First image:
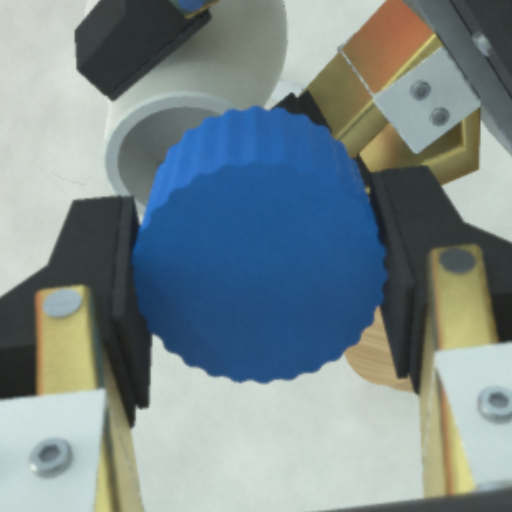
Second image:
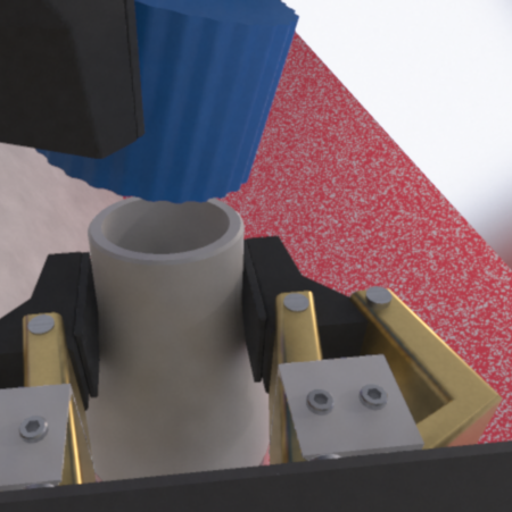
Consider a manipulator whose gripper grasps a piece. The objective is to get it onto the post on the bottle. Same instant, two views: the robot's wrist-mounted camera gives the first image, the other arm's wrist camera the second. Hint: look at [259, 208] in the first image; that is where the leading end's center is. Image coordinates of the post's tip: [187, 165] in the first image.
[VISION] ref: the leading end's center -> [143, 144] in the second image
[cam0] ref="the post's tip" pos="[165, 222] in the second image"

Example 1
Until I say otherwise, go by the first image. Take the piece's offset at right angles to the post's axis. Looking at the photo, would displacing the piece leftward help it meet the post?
Yes

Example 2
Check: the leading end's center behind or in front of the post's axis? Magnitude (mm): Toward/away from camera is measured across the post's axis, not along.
In front, 5.1 mm

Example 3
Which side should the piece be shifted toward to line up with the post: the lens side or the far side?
the far side

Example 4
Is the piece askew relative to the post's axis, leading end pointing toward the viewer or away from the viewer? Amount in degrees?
Away, 14.3°

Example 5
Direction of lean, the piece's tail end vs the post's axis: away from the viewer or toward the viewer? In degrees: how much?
Toward, 14.3°

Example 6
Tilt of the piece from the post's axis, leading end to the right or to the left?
Right

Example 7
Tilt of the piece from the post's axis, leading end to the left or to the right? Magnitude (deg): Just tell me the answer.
Right, 3.3°
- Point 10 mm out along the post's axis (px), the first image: [187, 198]
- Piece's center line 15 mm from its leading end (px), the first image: [259, 251]
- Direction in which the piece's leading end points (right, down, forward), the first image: [-0.06, -0.43, 0.90]
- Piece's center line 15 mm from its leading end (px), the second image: [161, 47]
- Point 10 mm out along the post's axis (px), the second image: [163, 174]
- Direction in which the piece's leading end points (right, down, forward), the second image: [-0.22, 0.77, 0.59]
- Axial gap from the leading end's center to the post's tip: 20.2 mm
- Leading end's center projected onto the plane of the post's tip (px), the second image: [151, 255]
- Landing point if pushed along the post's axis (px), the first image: [251, 139]

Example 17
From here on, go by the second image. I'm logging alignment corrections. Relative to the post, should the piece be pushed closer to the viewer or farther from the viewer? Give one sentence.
It should be pushed farther from the viewer.

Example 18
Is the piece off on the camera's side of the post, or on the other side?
the camera's side
